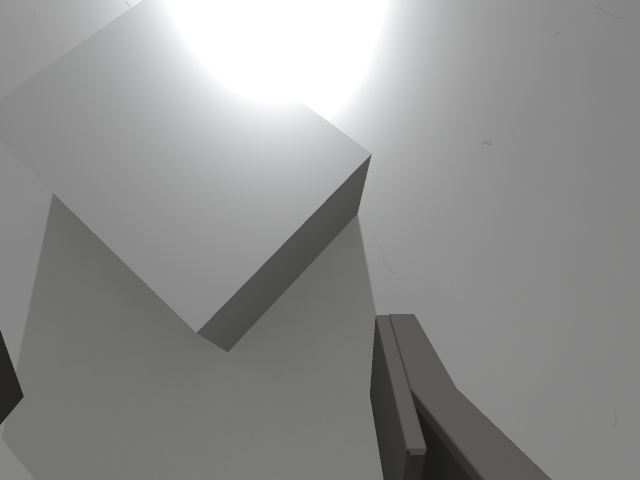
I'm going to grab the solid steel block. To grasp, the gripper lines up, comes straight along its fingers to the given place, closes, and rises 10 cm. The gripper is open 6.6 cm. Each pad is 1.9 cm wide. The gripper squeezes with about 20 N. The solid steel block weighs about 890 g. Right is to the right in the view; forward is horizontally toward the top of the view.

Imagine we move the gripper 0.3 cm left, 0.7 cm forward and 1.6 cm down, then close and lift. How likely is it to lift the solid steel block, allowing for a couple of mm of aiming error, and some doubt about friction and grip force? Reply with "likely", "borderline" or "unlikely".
unlikely
